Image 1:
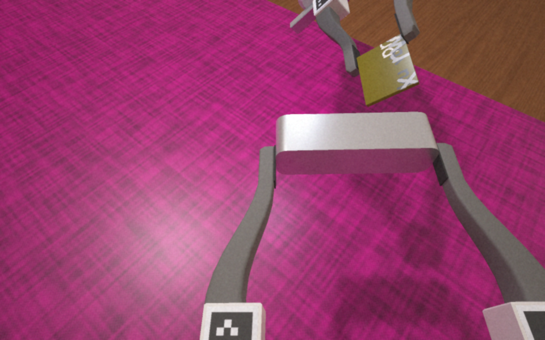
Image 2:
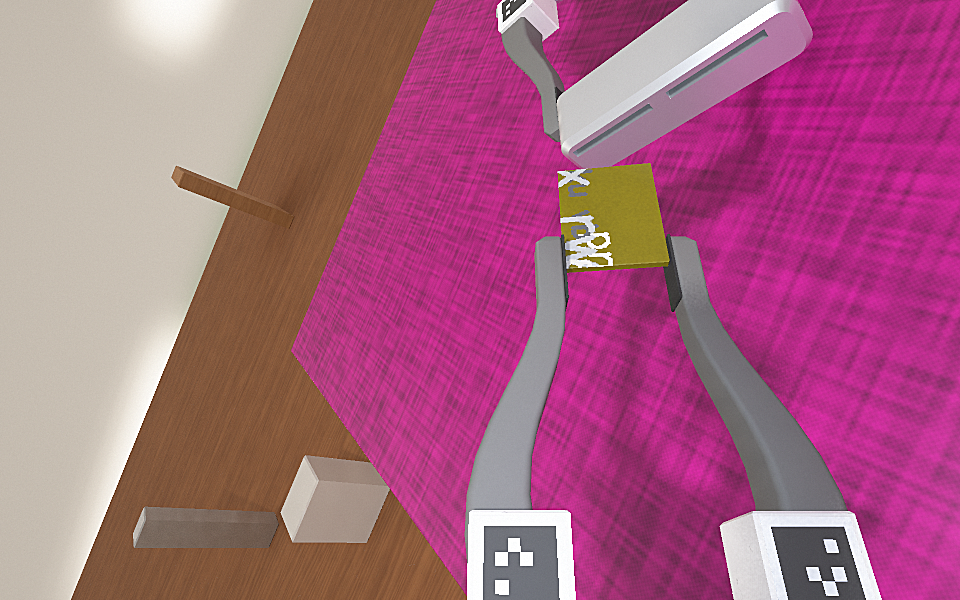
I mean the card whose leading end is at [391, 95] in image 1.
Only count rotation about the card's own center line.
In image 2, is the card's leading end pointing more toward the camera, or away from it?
Away
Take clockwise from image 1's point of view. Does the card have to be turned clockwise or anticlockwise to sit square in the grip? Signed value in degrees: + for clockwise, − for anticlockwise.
-8
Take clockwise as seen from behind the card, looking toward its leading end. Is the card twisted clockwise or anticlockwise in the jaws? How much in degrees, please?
8° anticlockwise
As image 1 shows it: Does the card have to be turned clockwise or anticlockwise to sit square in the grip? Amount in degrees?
8° anticlockwise
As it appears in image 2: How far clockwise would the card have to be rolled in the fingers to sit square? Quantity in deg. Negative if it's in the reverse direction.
8
